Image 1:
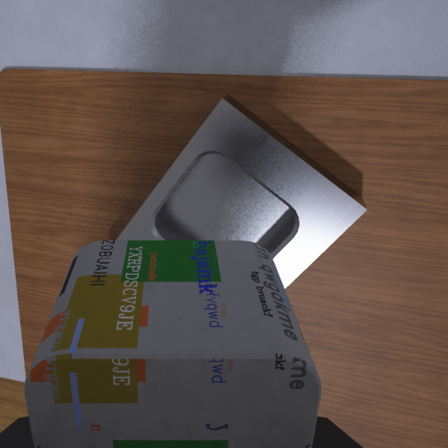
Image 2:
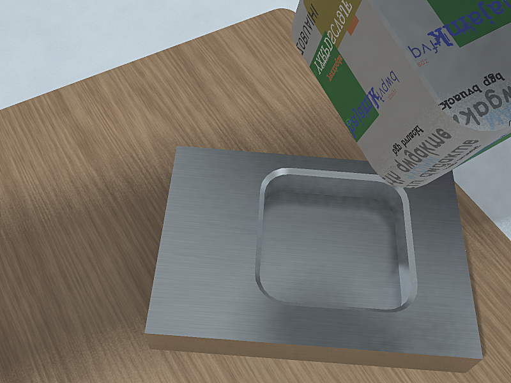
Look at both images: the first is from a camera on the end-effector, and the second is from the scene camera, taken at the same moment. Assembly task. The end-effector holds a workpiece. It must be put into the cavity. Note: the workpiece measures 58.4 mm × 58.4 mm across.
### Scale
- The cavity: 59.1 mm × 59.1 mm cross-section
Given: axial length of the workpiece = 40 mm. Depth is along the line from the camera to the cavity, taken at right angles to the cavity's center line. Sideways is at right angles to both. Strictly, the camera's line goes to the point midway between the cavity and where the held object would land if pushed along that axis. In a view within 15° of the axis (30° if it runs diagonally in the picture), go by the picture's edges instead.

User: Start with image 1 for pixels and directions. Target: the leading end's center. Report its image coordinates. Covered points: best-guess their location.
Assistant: [172, 322]
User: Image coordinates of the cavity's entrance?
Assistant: [220, 224]
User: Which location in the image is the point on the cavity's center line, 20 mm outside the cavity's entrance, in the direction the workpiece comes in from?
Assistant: [212, 240]
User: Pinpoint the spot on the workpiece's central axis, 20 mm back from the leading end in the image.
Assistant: [172, 378]
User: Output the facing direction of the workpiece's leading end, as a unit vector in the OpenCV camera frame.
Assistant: [0.00, -0.35, 0.94]
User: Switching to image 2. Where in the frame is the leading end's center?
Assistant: [422, 62]
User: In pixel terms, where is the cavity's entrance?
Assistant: [335, 234]
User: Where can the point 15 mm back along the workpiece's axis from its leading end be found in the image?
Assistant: [446, 33]
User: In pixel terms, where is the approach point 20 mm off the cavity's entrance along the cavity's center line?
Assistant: [344, 209]
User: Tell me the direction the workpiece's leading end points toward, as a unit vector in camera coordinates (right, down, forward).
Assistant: [-0.12, 0.28, 0.95]
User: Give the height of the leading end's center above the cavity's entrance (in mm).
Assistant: 93.4
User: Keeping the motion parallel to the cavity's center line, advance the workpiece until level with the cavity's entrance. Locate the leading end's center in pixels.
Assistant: [354, 230]
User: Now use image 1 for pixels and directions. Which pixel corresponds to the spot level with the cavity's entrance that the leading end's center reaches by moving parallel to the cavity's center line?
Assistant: [225, 210]
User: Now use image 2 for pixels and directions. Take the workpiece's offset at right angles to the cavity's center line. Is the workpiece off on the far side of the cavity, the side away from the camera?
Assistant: Yes
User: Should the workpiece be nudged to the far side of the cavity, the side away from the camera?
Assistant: No
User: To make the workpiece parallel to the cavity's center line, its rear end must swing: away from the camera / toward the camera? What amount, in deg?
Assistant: 15° away
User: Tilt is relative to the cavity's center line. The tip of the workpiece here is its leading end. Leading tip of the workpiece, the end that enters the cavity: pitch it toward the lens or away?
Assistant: Toward the lens
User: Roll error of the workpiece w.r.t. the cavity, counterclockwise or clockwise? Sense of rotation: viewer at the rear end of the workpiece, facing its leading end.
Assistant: Counterclockwise
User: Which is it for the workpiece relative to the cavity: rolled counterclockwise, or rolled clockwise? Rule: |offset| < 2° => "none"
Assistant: Counterclockwise
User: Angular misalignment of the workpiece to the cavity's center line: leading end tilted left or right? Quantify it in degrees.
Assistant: 10° left
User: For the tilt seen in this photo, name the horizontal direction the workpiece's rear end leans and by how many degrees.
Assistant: Right, 10°
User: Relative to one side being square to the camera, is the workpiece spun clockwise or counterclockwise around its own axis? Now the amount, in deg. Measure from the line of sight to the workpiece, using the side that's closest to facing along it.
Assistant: 21° clockwise
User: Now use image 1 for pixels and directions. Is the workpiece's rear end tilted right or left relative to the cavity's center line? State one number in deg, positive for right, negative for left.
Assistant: +18
